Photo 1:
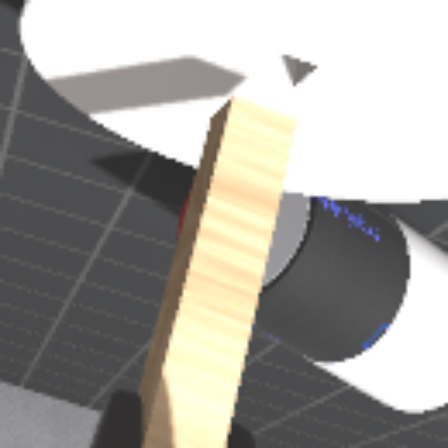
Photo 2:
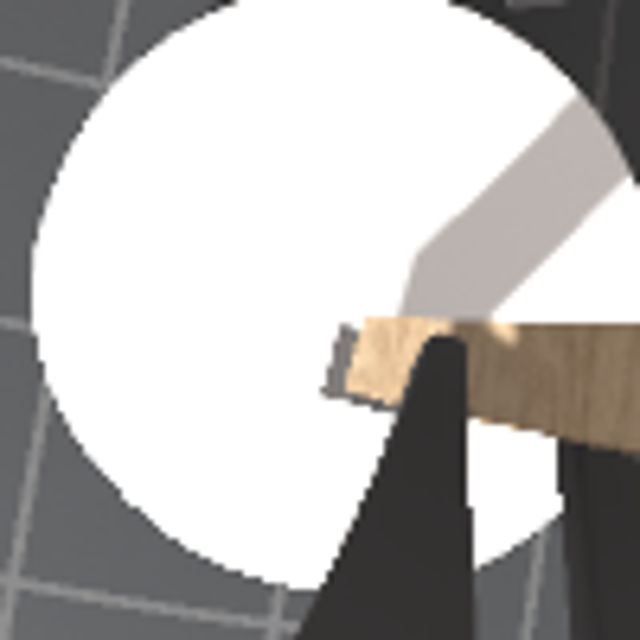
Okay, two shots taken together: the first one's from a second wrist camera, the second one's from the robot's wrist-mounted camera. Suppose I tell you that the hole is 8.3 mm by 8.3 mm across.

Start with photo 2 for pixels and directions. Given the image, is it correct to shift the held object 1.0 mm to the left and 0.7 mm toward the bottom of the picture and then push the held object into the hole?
Not yet. Swing the held object's back end 2 deg to the left, pivoting on its tip. Then make that move, and push it straight in.
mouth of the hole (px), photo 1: [272, 66]
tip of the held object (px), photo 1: [253, 117]
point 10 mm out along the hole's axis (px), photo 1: [256, 145]
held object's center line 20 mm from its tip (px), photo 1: [212, 286]
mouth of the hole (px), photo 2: [367, 368]
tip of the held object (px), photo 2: [391, 362]
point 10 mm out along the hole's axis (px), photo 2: [390, 370]
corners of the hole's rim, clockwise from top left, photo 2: [339, 320], [416, 341], [395, 416], [318, 396]
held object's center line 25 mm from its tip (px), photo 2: [469, 373]
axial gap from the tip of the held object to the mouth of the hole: 6.5 mm
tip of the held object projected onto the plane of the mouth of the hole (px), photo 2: [377, 362]
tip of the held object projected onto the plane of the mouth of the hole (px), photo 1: [264, 66]
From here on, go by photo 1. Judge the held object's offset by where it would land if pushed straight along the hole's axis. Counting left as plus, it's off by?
1.0 mm
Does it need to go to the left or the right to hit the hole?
right
